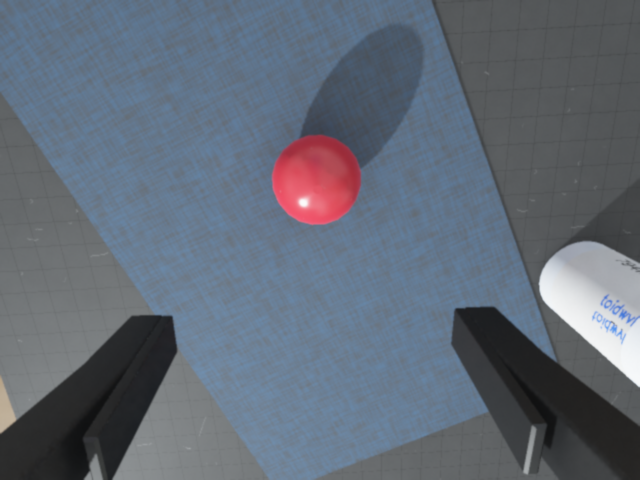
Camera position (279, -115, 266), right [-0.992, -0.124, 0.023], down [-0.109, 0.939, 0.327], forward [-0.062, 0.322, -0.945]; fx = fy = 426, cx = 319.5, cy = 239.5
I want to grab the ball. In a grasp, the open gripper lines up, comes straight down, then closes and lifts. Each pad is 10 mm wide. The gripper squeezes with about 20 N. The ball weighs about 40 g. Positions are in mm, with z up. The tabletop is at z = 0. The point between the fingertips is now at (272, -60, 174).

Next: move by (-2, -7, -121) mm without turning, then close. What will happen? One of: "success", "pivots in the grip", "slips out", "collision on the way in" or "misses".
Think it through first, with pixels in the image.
Open fingertips: (250, 194) and (383, 191)
Their height above the table: 53 mm
Way in: clear.
Between the pads: nothing. They close 3 mm short of it.
Answer: misses
